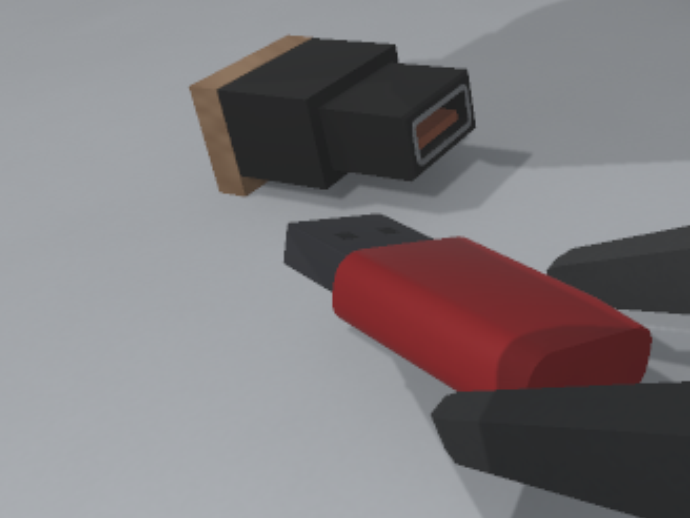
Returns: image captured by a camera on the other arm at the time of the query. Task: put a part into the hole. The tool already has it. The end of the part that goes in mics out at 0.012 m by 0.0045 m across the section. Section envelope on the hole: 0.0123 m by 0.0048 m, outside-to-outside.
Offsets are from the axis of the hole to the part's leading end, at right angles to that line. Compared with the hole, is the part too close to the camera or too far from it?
Too close
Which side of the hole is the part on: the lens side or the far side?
the lens side
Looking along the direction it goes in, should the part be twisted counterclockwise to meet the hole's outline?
Yes.
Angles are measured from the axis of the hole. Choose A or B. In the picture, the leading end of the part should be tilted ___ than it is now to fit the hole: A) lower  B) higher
A
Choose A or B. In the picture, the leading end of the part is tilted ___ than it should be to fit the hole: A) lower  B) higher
B
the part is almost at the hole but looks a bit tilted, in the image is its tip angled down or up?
its tip is angled up.
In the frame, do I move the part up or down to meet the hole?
up
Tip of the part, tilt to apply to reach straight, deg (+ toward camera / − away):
15°
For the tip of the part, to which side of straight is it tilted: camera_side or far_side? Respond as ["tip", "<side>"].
["tip", "far_side"]
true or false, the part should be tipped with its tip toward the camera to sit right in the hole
true
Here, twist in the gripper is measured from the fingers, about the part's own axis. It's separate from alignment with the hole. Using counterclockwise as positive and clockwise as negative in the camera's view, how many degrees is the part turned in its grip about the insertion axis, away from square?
-21°
